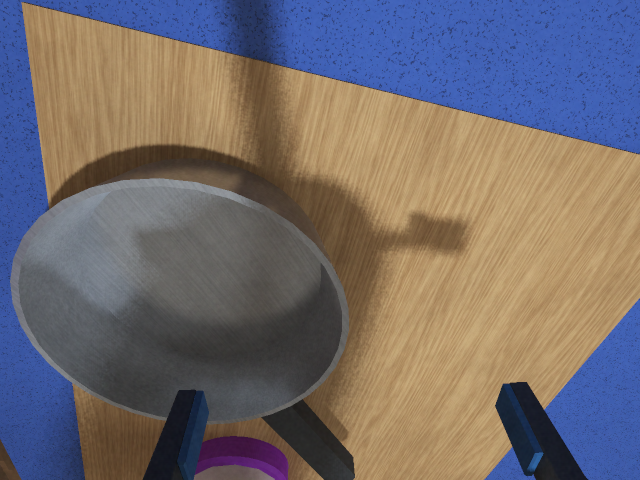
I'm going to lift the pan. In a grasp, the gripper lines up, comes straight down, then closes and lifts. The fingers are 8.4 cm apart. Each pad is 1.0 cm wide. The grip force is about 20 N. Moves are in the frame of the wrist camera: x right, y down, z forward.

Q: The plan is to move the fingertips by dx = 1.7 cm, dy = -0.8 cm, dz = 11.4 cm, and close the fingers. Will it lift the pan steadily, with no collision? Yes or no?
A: No
